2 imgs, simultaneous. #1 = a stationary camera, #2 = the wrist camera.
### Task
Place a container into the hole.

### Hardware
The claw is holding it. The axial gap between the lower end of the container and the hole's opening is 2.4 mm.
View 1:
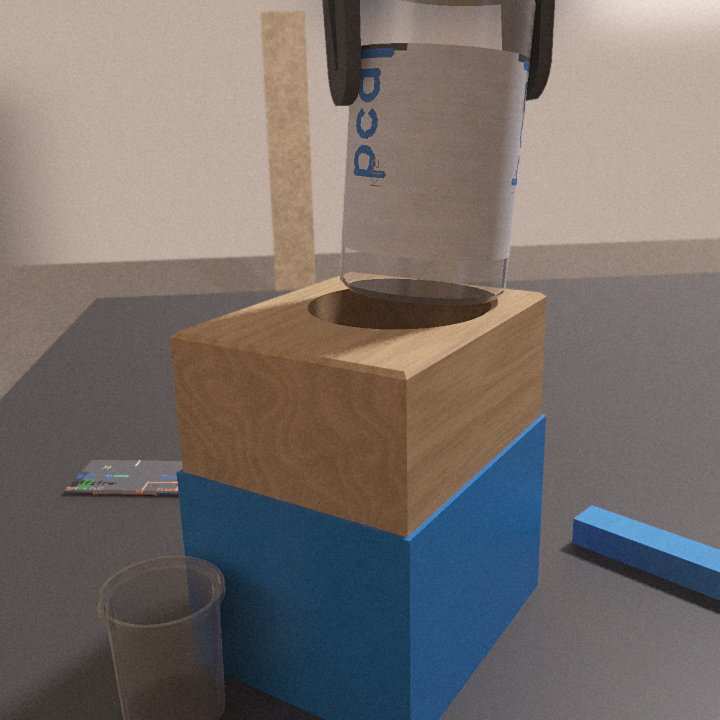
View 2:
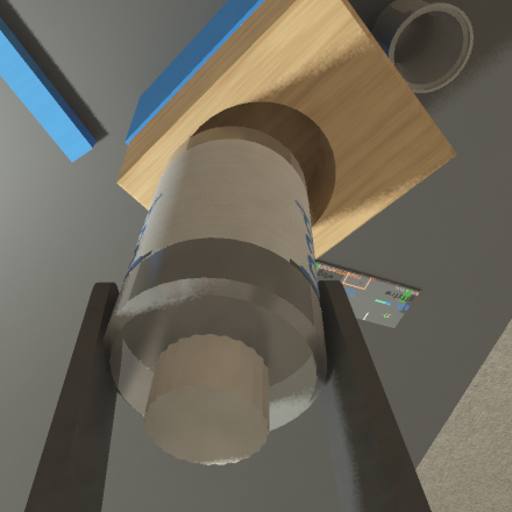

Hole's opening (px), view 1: (398, 304)
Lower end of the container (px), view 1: (421, 290)
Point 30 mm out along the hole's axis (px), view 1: (397, 184)
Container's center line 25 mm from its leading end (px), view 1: (429, 191)
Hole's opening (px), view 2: (255, 183)
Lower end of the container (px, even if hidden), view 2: (232, 195)
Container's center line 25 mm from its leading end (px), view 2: (227, 241)
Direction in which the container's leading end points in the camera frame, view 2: [0.09, -0.63, 0.77]
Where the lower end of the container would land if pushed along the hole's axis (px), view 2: (232, 191)
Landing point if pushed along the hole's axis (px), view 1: (421, 300)

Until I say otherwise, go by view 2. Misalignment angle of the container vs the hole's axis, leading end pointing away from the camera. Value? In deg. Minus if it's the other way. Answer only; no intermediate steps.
-1

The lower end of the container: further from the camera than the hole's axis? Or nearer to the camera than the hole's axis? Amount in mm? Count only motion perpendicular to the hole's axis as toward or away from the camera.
1.4 mm further

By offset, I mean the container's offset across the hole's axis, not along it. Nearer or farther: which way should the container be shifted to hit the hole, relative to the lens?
Nearer

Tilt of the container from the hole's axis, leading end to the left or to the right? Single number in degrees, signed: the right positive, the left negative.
6

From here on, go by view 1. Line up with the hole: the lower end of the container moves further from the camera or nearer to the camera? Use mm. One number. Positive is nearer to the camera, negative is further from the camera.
4.5

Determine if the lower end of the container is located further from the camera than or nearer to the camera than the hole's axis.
Further
